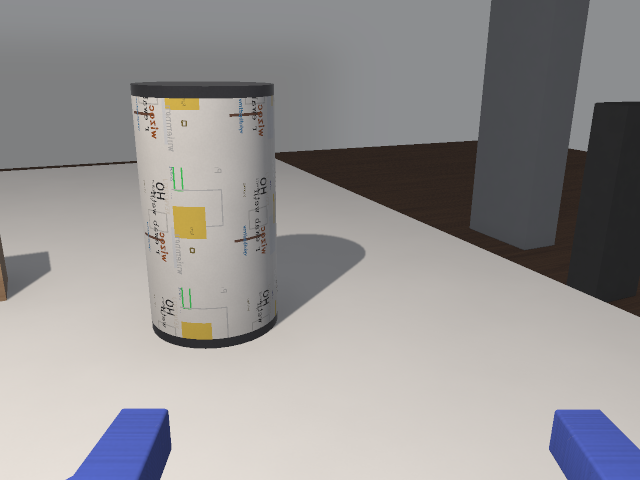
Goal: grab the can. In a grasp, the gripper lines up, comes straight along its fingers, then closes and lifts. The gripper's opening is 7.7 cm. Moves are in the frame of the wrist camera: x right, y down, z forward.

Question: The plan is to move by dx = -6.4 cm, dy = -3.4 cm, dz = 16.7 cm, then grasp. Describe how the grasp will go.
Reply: It's held firmly, and lifts cleanly.

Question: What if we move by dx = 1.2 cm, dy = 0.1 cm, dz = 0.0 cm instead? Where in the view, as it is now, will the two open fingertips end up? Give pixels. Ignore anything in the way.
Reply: [231, 436] and [612, 436]

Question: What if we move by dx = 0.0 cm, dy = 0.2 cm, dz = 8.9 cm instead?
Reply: [237, 351] and [448, 352]
